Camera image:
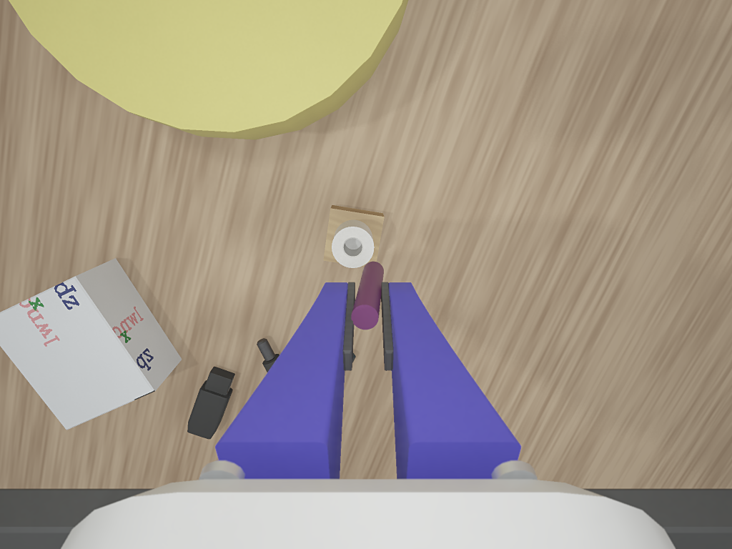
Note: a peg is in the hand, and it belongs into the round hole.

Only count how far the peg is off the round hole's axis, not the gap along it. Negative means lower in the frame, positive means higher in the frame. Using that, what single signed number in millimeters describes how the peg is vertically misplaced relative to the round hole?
+3 mm
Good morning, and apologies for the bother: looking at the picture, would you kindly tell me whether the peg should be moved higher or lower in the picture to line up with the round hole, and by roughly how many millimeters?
Lower, by 3 mm
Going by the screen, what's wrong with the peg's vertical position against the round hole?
It's high
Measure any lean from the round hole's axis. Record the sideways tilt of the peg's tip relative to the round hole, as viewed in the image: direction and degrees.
Right, 5°
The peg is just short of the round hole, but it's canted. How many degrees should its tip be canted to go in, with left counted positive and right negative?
+5°
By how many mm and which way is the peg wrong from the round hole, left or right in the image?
7 mm right
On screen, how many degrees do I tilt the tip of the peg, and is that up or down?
3°, down
